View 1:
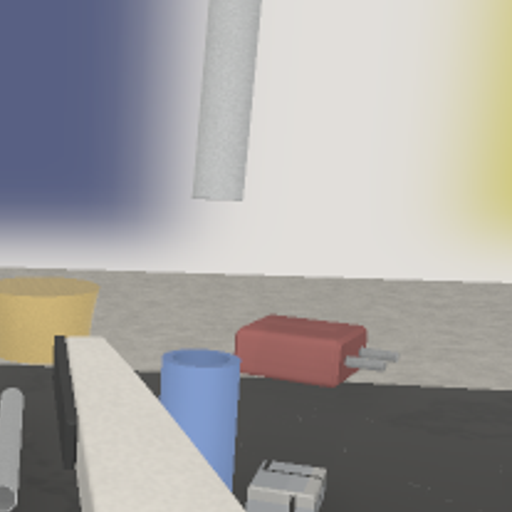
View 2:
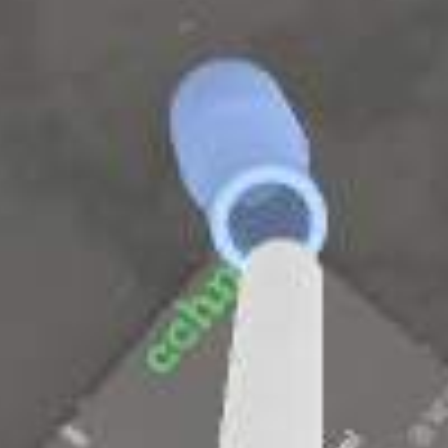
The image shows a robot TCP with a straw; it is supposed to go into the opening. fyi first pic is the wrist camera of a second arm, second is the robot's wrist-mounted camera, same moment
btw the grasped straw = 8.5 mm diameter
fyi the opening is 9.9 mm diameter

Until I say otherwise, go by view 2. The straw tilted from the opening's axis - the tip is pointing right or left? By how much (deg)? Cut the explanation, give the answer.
Right, 7 deg

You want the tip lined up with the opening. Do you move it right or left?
Right

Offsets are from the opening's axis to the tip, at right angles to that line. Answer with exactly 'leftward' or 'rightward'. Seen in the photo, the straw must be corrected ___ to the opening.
rightward

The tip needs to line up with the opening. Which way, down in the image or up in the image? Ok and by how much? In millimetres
Down, 0.7 mm

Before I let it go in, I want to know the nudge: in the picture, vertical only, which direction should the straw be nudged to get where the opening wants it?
Down

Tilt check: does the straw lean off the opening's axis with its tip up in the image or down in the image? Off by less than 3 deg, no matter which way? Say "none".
none
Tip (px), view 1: (217, 199)
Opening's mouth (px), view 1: (201, 358)
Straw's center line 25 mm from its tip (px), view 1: (231, 44)
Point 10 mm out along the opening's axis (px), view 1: (204, 301)
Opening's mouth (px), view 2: (269, 223)
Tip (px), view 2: (281, 278)
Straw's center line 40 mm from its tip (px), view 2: (273, 408)
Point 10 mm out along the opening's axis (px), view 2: (277, 244)
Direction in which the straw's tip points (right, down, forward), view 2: [0.02, -0.39, 0.92]
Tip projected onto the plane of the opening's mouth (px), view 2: (258, 217)
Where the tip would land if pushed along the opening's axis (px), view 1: (208, 357)
